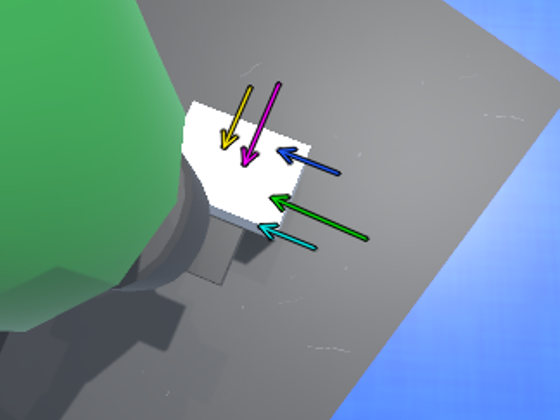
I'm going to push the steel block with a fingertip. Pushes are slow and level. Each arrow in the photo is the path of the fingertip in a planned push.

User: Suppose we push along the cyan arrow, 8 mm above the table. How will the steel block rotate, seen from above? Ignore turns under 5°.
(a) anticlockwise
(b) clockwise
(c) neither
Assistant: b
